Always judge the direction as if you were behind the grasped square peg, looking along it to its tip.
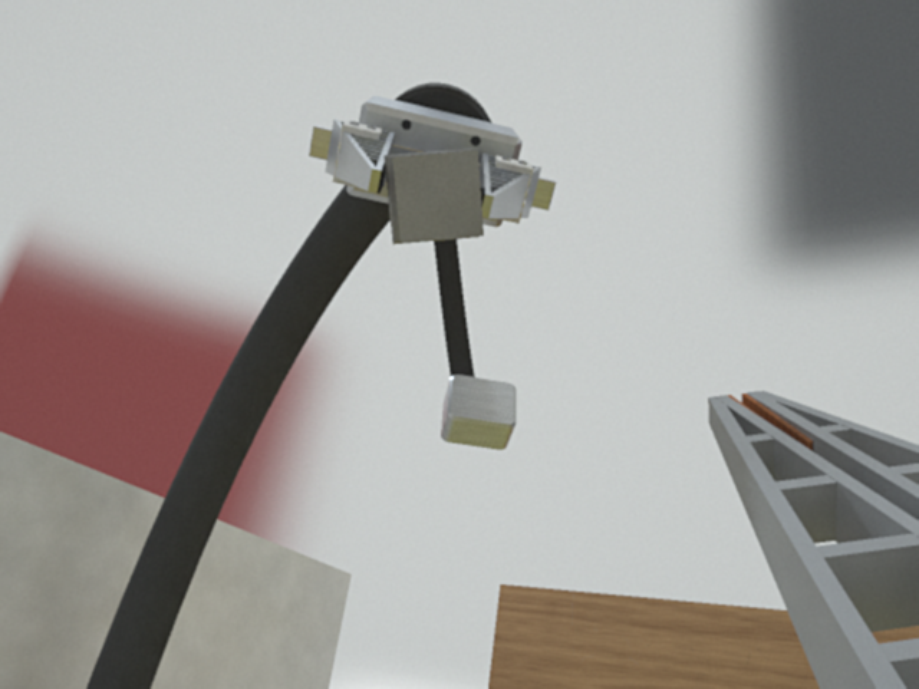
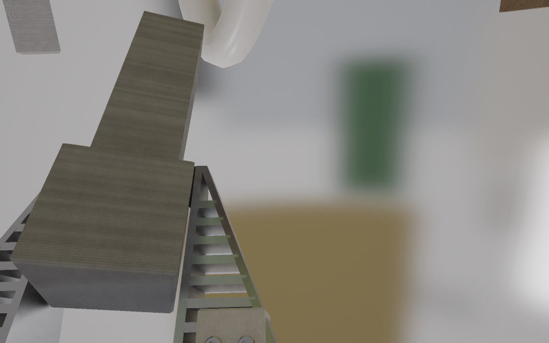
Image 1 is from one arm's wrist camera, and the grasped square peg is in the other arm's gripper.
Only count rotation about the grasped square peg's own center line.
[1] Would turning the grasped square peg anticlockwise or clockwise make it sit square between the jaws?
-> anticlockwise
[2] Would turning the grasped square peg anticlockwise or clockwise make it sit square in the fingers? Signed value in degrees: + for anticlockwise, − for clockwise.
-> +17
